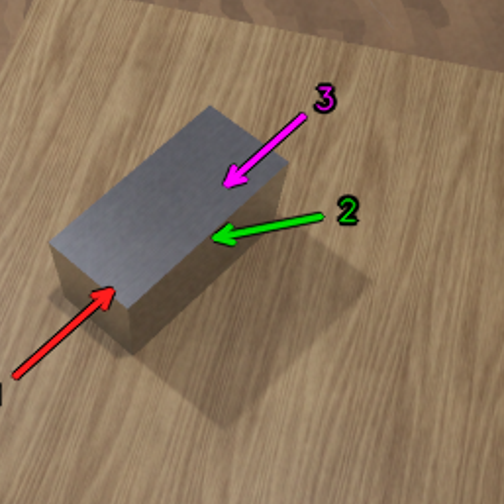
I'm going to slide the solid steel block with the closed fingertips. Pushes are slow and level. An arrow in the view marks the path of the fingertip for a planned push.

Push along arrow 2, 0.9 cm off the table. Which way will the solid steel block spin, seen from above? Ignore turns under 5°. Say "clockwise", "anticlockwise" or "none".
anticlockwise
